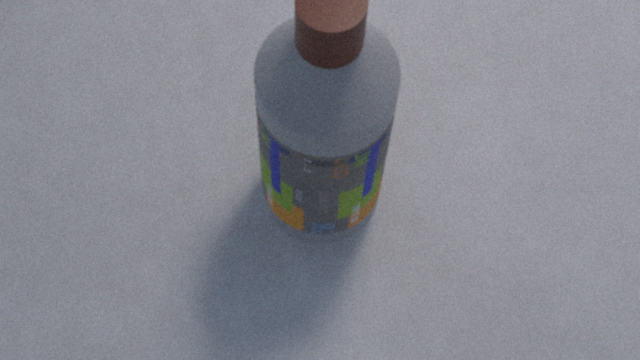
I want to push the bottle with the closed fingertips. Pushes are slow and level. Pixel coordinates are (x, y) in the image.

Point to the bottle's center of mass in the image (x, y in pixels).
(324, 127)
